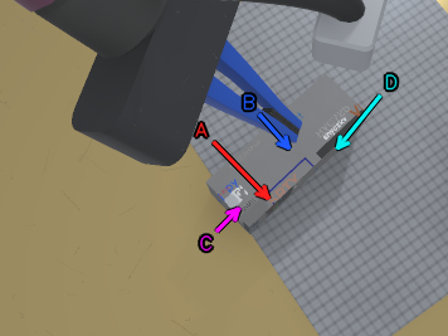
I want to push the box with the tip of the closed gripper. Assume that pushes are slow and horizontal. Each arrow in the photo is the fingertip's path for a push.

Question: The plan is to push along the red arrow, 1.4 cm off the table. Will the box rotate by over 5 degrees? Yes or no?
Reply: Yes
